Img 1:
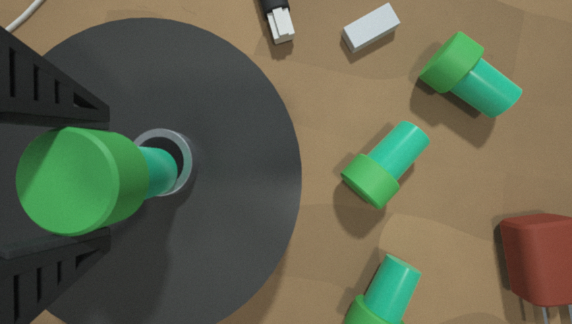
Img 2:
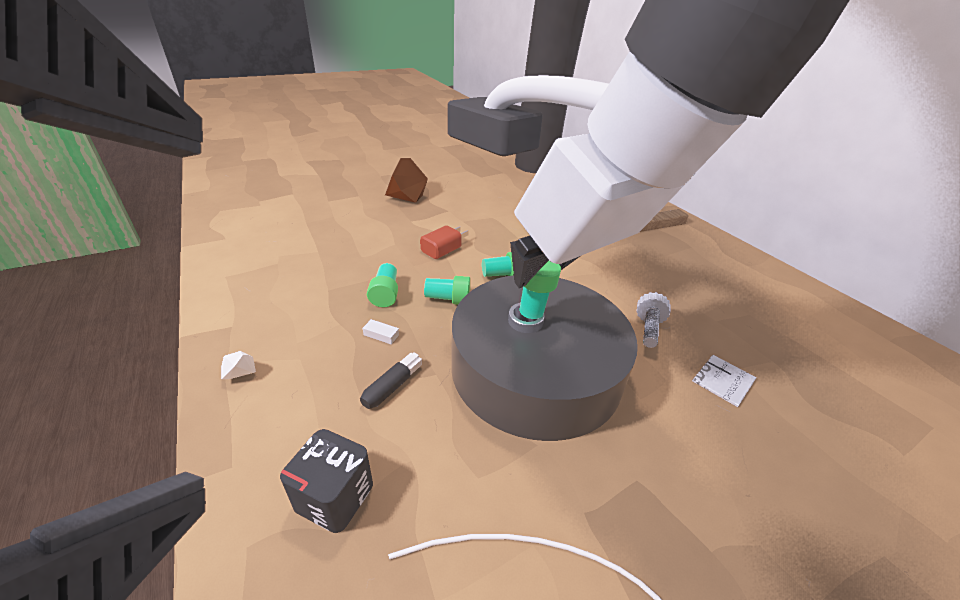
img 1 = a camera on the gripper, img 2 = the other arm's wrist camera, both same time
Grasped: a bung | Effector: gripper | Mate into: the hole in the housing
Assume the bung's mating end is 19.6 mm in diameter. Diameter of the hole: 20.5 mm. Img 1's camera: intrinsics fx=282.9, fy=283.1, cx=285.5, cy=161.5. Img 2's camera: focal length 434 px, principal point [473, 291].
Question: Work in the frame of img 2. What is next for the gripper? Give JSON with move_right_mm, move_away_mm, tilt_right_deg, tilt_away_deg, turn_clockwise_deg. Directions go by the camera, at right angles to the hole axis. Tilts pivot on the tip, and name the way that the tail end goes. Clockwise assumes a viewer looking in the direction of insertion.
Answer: {"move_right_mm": -3.2, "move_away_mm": -2.1, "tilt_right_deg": -3, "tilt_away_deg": -1, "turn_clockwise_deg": 0}
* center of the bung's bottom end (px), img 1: [154, 171]
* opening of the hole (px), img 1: [158, 162]
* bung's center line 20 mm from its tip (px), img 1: [121, 175]
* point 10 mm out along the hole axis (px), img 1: [144, 161]
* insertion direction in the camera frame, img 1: [0.04, 0.03, 1.00]
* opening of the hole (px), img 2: [526, 313]
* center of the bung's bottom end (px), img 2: [531, 311]
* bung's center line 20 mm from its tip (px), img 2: [536, 290]
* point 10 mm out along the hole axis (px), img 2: [528, 302]
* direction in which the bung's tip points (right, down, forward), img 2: [-0.10, 0.80, 0.59]
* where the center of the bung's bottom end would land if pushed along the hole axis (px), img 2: [531, 311]
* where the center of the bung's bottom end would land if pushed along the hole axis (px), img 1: [155, 171]

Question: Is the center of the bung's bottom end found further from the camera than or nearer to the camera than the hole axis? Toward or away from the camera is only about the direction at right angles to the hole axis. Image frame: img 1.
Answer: further

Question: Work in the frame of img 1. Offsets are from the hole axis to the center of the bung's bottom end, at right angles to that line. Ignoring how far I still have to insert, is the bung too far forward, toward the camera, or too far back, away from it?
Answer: It's too far back.

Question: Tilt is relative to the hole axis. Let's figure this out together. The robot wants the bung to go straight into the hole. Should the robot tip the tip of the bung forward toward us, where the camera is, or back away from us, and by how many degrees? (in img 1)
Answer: Back away from us, 2 degrees.

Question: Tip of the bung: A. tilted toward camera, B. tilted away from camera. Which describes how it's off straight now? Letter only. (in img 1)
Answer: A
